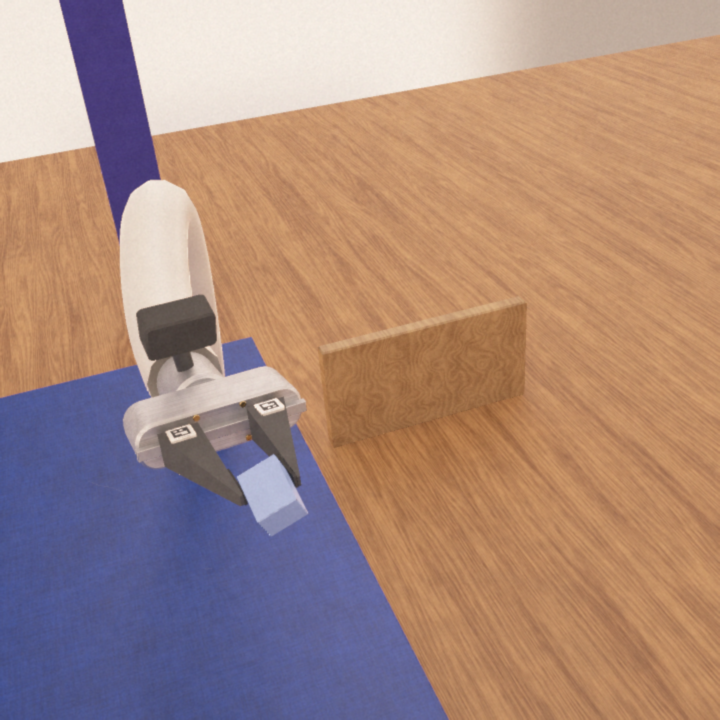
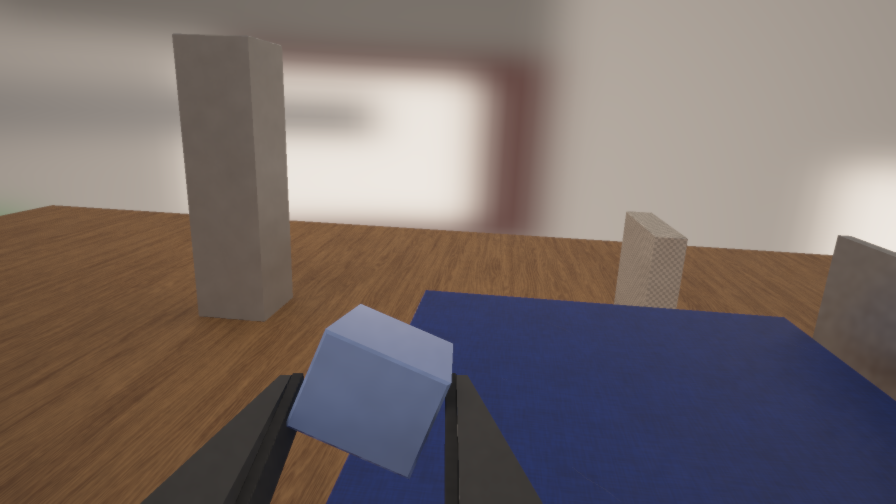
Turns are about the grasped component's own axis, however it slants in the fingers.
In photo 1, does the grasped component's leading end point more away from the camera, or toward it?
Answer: toward
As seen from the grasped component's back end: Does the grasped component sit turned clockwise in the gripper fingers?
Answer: yes
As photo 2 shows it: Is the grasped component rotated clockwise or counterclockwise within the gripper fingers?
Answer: clockwise
